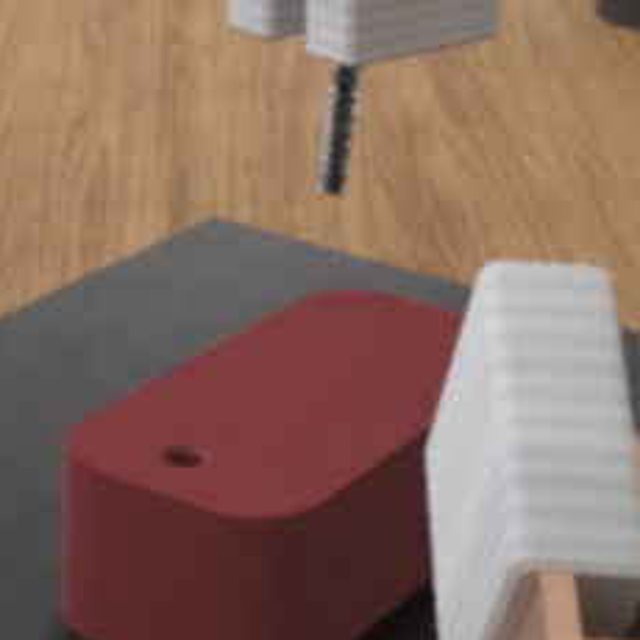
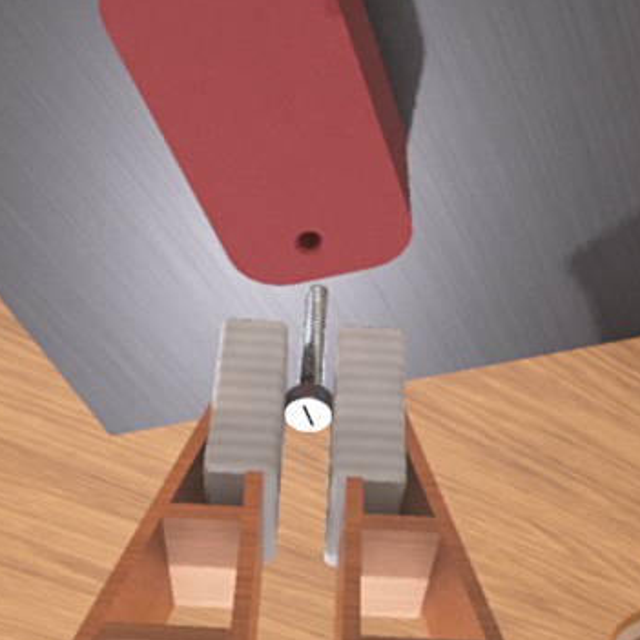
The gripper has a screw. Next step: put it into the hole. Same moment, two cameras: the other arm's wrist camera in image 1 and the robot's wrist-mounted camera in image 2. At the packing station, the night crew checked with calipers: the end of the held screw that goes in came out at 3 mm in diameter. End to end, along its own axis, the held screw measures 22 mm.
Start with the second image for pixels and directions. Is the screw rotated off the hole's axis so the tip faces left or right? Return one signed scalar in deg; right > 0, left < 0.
+2.4

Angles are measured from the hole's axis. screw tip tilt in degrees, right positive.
2.4

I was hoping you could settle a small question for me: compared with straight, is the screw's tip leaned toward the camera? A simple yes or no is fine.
No

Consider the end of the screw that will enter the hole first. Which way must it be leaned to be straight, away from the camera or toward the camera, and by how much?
Toward the camera, 6.9°

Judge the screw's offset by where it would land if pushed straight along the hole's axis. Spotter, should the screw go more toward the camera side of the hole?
No

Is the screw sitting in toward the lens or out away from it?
in

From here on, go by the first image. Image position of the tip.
(331, 192)

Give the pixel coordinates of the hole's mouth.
(185, 455)

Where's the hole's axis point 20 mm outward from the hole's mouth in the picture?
(192, 278)

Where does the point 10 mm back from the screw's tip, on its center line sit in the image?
(343, 97)

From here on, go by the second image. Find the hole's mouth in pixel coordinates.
(310, 242)

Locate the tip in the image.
(317, 292)

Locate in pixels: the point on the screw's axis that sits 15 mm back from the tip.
(311, 372)

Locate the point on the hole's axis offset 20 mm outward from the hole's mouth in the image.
(308, 338)

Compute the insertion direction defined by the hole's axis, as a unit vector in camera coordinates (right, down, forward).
[0.00, -0.77, 0.64]

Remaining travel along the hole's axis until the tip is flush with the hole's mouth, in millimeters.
26.5 mm

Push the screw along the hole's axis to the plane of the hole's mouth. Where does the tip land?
(319, 160)

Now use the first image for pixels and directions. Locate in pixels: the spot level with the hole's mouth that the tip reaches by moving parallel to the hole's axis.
(316, 422)
